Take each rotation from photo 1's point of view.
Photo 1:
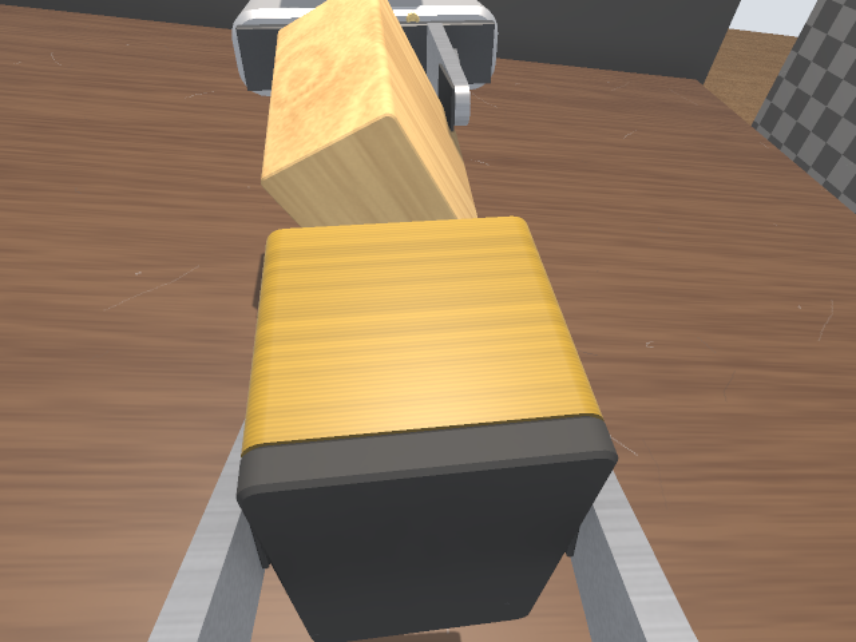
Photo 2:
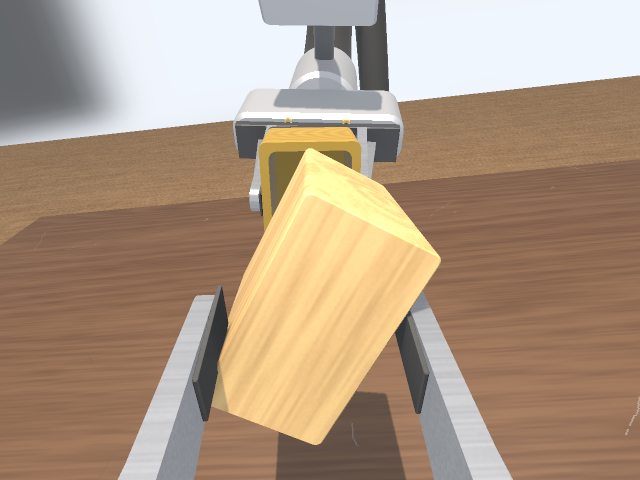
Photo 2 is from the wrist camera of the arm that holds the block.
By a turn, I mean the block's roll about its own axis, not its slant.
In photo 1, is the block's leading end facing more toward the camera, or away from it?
Toward

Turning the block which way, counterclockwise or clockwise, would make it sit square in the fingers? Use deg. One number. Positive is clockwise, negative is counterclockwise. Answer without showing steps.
28.1

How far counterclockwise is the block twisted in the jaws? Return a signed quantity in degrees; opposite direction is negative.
28.1
